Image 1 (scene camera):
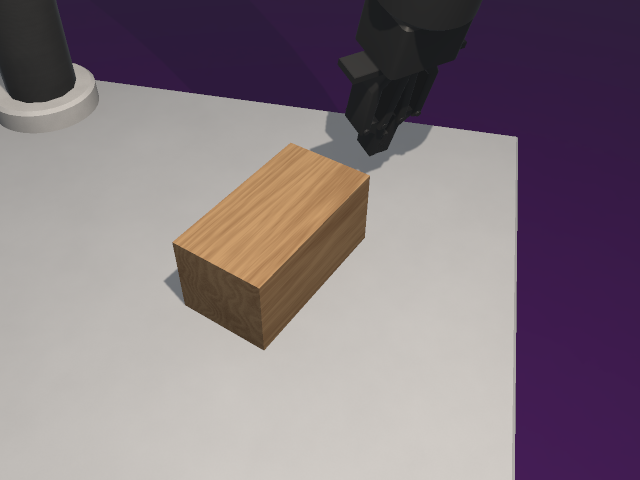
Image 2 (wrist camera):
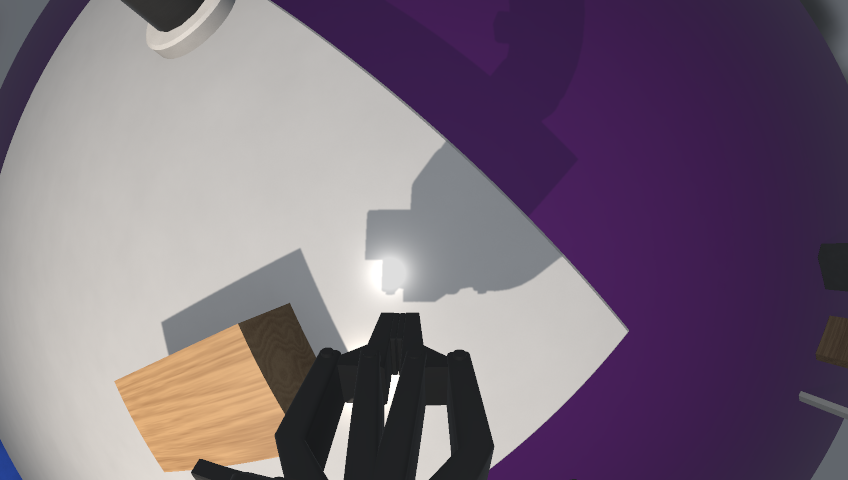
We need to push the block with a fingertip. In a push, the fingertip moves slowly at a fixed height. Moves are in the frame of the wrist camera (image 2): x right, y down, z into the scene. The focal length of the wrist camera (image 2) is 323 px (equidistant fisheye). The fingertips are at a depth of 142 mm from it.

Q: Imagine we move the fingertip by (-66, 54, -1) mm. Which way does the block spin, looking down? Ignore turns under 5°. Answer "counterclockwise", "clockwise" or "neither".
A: clockwise

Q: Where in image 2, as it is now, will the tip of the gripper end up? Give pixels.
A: (279, 419)

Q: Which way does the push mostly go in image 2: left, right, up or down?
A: left

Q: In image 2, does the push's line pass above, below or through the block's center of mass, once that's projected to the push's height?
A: Below it

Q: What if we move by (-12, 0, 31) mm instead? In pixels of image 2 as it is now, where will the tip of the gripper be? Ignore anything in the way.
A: (383, 314)
